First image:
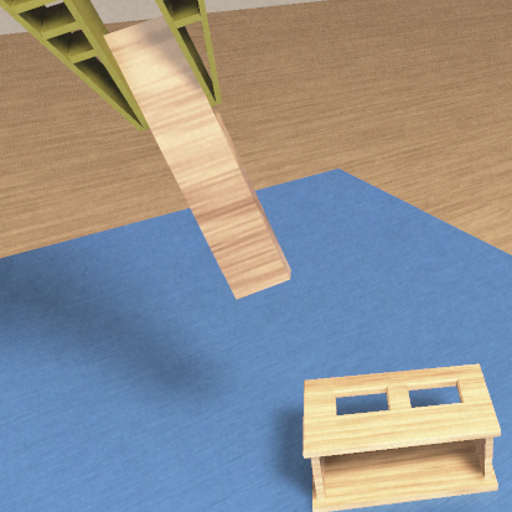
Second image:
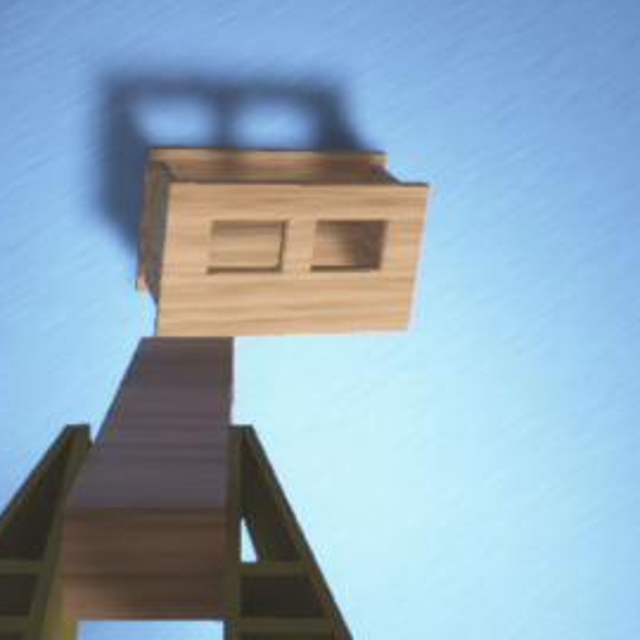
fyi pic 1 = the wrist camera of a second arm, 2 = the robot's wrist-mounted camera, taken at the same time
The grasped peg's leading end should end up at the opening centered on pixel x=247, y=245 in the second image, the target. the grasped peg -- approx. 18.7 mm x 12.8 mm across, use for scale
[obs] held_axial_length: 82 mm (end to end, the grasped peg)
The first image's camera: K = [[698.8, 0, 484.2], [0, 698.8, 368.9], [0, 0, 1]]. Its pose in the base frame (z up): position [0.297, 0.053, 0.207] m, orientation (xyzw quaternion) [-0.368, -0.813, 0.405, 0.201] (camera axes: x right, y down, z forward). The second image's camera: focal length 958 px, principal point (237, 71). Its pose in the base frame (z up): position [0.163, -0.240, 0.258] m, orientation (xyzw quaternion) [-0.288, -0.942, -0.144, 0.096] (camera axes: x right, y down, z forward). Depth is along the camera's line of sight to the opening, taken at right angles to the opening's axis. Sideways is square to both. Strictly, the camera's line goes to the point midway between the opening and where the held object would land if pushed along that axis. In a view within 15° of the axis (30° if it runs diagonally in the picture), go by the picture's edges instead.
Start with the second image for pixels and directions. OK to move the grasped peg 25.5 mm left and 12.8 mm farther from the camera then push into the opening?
Not yet. That move goes the wrong way. Tilt the grasped peg's rear end 7° right and 21° farther from the camera, pivoting on its leading end. Roll it 4° clockwise, as seen from its rear end. Move the grasped peg 25.5 mm right and 12.8 mm farther from the camera. Then slide it straight in.
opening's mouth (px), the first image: (361, 400)
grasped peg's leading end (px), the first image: (264, 284)
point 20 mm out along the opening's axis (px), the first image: (357, 358)
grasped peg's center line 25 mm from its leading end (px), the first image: (230, 214)
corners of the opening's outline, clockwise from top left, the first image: (335, 391), (385, 386), (388, 409), (336, 414)
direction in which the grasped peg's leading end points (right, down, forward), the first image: [0.30, 0.86, 0.42]
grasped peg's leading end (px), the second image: (187, 368)
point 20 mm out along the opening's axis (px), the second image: (270, 277)
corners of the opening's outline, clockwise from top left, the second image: (213, 219), (287, 219), (281, 270), (207, 271)
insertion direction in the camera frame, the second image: [-0.26, -0.22, 0.94]
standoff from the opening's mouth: 56.0 mm
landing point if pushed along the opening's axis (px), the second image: (140, 257)
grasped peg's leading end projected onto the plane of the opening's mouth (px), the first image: (287, 412)
